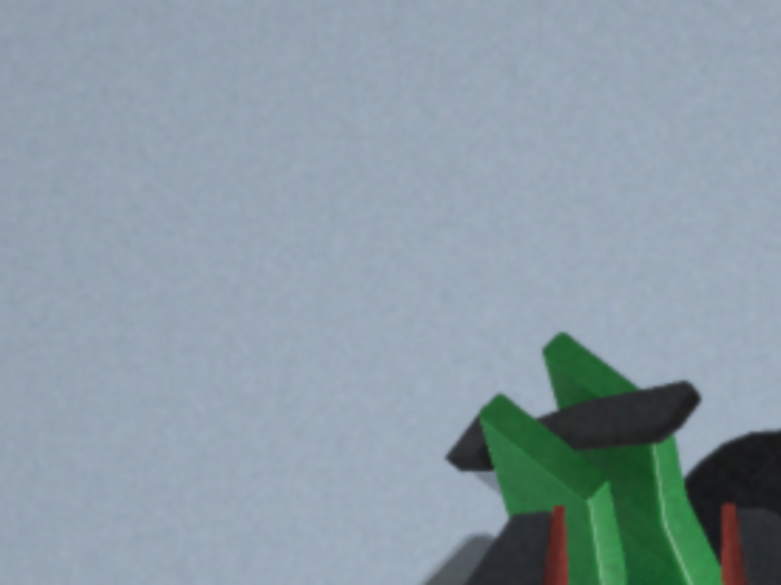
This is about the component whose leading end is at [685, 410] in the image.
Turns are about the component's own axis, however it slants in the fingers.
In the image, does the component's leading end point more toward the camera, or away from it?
toward
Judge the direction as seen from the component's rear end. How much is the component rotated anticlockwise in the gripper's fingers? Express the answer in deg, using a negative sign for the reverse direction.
-8
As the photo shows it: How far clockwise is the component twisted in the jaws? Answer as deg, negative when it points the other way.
-8
